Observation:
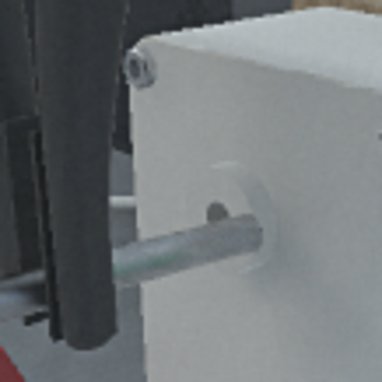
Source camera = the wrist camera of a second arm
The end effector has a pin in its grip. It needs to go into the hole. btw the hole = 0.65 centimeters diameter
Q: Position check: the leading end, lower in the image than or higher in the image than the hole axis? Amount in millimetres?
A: 3.1 mm lower
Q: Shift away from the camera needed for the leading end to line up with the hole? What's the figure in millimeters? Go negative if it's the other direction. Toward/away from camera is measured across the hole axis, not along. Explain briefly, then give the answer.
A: Leading end at (253, 231), hole at (219, 221)
Gap along the axis ≈ 0.2 mm
Pushed straight in, it lands at (254, 231)
Its miss has a component of 30.7 px towards the camera
Scale that way ≈ 3.81 px/mm
Offset = 30.7 / 3.81 = 8.1 mm
=> 8.1
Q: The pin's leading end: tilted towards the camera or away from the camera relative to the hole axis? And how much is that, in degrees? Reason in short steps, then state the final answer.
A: Leading end at (253, 231)
30 mm back along its center line: (84, 276)
If it were straight, that would be at (85, 284)
The difference has a component of 1.1 px towards the camera
At about 3.55 px/mm, that's 1.1 / 3.55 = 0.3 mm
Its back end leans asin(0.3 / 30) = 1° that way, so its leading end points away from the camera
=> 1° away
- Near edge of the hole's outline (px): (230, 217)
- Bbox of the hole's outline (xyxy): [206, 201, 232, 241]
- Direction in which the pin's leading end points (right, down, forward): [0.75, -0.21, 0.63]
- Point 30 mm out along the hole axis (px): (53, 271)
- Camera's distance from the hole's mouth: 18.8 cm
